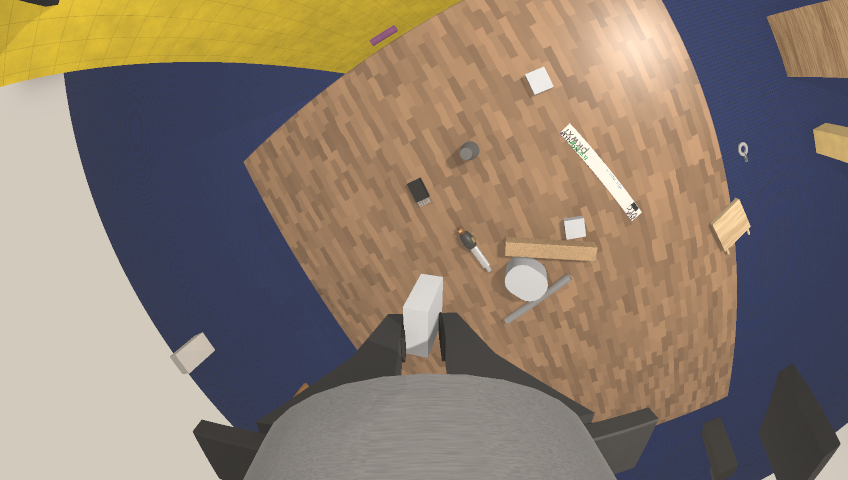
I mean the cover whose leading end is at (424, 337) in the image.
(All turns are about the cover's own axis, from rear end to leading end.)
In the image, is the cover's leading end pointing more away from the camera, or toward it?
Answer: Away
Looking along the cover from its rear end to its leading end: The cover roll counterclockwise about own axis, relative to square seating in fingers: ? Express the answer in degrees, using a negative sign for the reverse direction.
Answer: -17
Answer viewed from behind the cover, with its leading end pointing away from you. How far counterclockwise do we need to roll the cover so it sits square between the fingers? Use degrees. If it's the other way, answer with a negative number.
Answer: 17
